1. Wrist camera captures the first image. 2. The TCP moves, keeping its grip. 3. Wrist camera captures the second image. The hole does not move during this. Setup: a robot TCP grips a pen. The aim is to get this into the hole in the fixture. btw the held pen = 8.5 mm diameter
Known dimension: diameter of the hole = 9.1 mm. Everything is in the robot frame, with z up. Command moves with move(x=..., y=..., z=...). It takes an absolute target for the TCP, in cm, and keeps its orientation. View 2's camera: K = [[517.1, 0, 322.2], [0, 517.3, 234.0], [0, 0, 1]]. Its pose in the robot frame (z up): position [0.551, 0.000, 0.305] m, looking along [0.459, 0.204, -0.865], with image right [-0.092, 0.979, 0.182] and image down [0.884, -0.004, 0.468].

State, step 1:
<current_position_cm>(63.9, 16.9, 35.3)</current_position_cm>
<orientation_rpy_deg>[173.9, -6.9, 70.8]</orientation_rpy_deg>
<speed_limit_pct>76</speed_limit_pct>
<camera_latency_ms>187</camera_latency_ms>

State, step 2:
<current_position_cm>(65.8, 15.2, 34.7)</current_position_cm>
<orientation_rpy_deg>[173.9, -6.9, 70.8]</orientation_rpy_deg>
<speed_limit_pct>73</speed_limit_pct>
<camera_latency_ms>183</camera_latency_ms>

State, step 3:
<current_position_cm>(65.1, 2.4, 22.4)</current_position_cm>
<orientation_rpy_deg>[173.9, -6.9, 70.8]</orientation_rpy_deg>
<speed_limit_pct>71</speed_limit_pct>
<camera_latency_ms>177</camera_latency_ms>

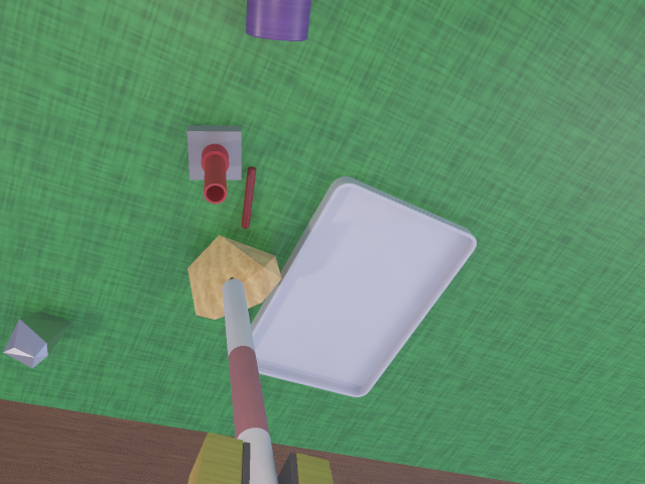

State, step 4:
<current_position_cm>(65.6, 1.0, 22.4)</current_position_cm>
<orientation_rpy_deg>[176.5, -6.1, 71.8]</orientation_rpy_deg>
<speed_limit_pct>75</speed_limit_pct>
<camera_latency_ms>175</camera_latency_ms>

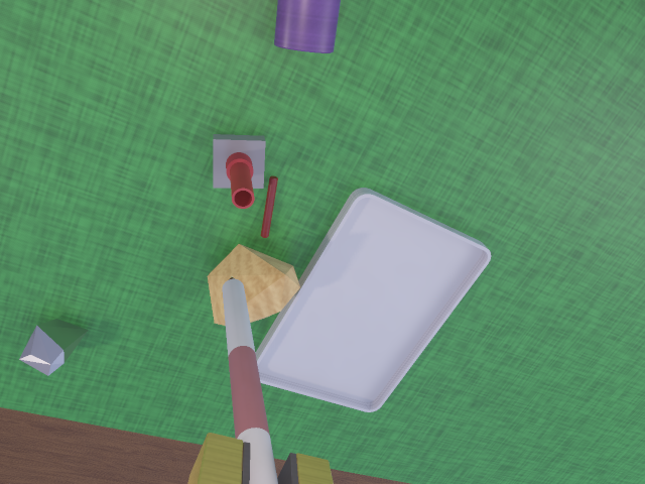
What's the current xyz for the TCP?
(65.6, 1.0, 22.4)
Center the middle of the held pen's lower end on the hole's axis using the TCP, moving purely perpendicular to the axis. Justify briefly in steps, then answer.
Now at (65.6, 1.0, 22.4)
Move by (-0.7, 0.8, 0.0)
x: 65.6 - 0.7 = 64.9
y: 1.0 + 0.8 = 1.8
z: 22.4 + 0.0 = 22.4
So: move(x=64.9, y=1.8, z=22.4)
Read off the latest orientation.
[176.5, -6.1, 71.8]
